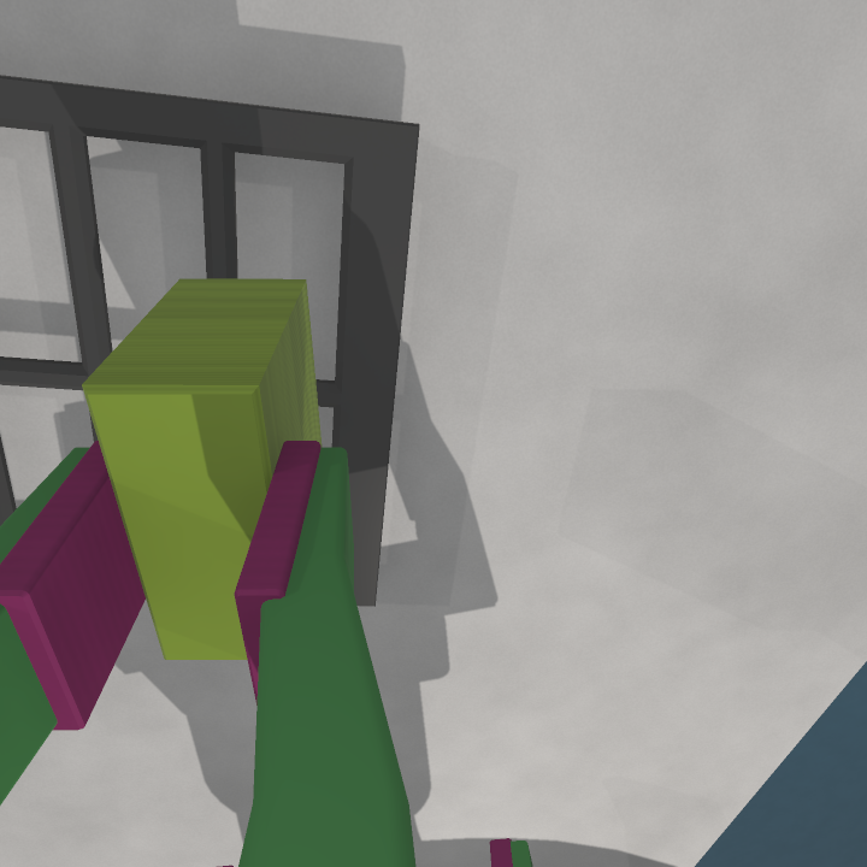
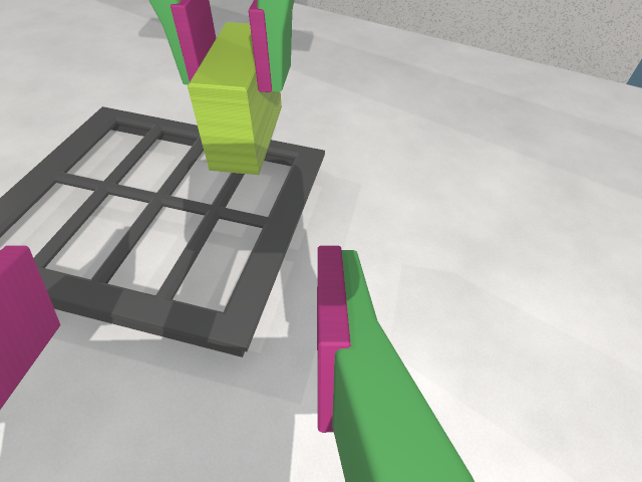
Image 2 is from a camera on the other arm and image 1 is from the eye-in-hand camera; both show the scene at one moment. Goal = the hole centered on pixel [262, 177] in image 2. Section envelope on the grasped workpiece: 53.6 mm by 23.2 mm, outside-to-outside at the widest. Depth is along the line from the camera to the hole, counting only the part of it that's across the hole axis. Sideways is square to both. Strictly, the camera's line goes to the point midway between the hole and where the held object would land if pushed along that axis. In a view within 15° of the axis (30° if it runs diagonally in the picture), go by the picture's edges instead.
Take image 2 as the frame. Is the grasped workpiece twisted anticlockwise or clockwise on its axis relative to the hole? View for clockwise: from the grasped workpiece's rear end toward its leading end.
anticlockwise
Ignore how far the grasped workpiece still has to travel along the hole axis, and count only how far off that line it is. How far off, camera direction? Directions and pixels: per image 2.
14.1 mm too close to the camera.
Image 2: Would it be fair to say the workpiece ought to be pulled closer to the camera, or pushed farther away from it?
pushed
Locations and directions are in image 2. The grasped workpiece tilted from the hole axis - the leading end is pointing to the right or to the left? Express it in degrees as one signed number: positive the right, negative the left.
+4
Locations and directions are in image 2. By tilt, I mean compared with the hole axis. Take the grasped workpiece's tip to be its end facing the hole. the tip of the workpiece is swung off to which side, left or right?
right
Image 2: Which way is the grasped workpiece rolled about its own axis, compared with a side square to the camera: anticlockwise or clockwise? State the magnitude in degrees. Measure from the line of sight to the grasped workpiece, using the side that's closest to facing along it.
19° clockwise
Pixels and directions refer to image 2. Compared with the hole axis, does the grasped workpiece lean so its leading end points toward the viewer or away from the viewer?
away
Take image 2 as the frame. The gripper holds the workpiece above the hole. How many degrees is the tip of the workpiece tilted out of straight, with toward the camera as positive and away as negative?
-2°
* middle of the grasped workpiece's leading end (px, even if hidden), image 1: [262, 403]
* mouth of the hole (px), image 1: [287, 280]
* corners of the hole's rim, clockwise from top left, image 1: [231, 153], [344, 165], [334, 386], [237, 379]
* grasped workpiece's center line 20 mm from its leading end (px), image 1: [240, 457]
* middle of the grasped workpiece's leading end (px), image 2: [248, 137]
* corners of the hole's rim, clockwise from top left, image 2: [257, 146], [296, 154], [267, 214], [223, 204]
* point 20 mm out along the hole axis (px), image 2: [260, 149]
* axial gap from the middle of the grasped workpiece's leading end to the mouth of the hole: 37.3 mm
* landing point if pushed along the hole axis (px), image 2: [252, 194]
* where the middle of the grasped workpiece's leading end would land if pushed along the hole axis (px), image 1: [284, 339]
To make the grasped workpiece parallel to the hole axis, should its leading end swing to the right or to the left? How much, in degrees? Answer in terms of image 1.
2° left
